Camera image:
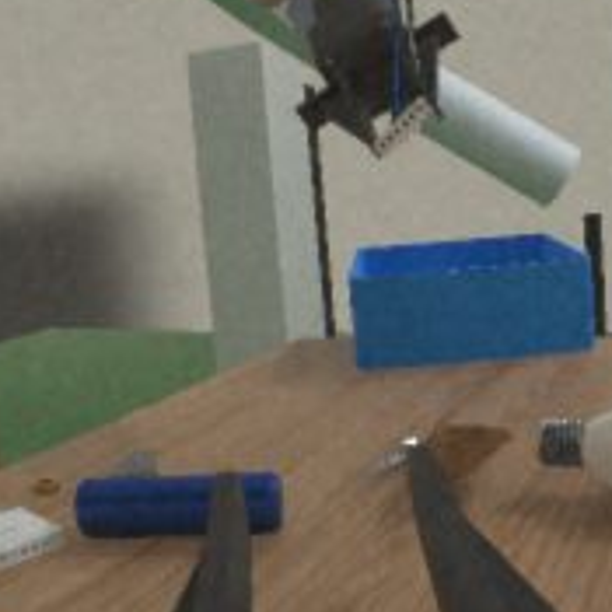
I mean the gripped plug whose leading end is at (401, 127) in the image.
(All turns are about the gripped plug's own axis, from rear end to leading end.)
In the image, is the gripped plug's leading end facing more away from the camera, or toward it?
toward
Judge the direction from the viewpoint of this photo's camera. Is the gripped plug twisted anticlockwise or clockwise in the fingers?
anticlockwise
